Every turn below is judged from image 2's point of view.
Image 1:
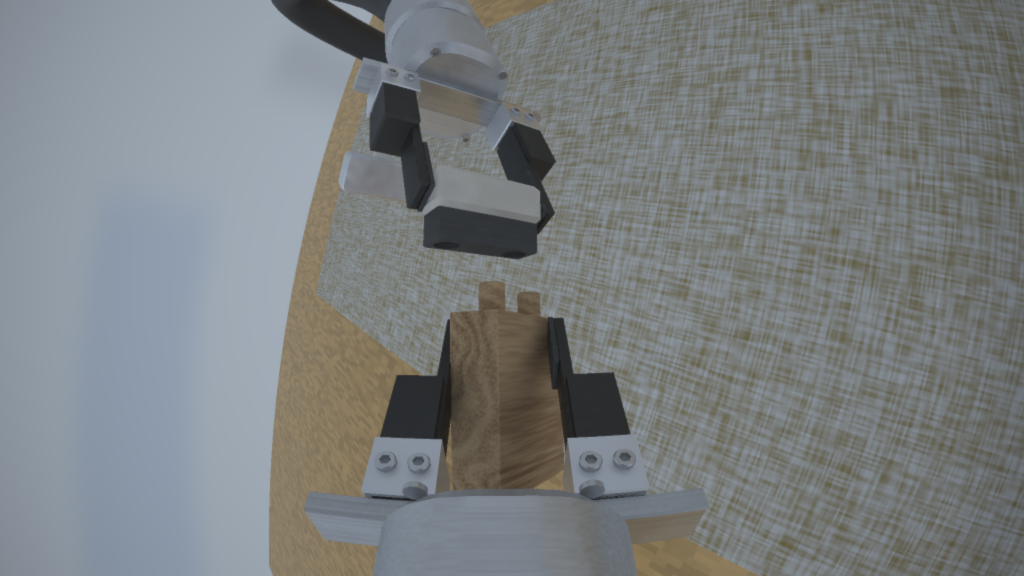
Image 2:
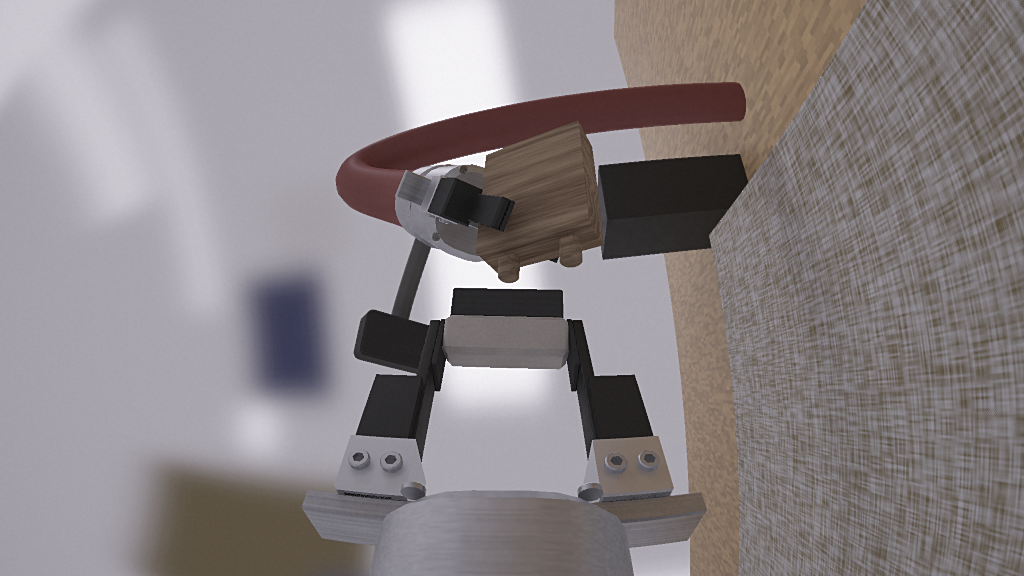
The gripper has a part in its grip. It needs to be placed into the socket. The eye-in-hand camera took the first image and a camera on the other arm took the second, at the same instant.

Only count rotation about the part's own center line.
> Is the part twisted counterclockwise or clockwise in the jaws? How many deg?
clockwise, 29°
